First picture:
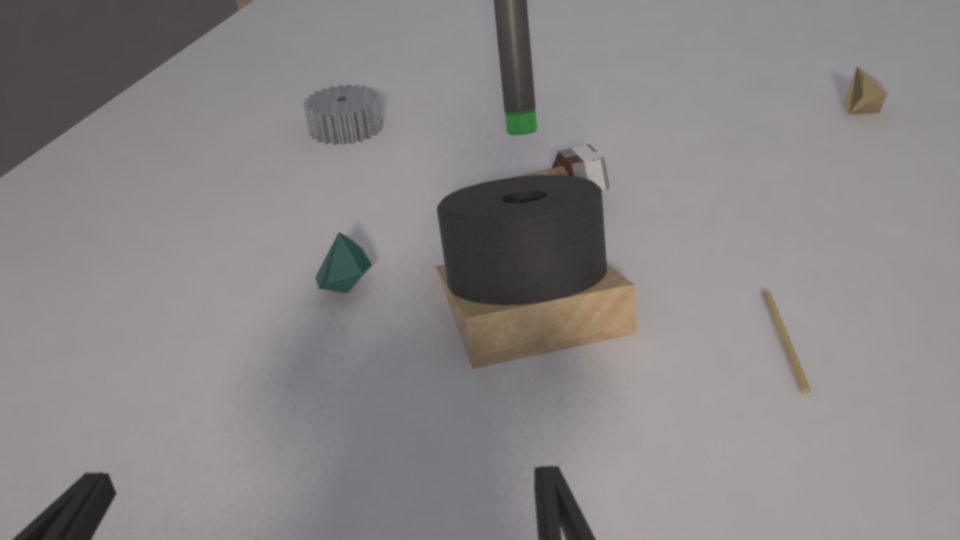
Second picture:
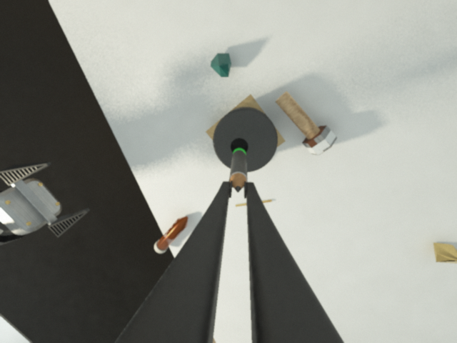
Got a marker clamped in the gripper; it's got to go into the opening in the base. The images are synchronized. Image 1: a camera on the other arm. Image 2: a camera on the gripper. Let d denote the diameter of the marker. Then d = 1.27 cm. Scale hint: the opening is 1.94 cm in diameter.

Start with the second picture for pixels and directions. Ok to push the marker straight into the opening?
Yes. It's lined up and straight, so guide it straight in.
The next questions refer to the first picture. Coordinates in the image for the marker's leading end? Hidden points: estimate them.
(522, 133)
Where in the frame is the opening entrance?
(524, 196)
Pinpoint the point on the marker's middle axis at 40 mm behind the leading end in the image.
(512, 28)
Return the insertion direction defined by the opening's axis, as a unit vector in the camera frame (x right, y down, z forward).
[0.12, 0.94, 0.32]
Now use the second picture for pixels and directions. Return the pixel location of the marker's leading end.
(239, 154)
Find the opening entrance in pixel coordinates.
(239, 146)
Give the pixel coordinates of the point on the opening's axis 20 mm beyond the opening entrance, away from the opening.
(238, 151)
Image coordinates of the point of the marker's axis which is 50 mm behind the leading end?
(238, 170)
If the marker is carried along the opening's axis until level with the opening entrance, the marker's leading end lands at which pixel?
(240, 148)
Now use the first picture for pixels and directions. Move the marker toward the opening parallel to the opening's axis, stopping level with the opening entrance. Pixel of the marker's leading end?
(528, 196)
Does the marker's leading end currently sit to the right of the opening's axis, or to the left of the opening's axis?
right
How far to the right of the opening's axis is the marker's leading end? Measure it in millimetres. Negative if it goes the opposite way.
2
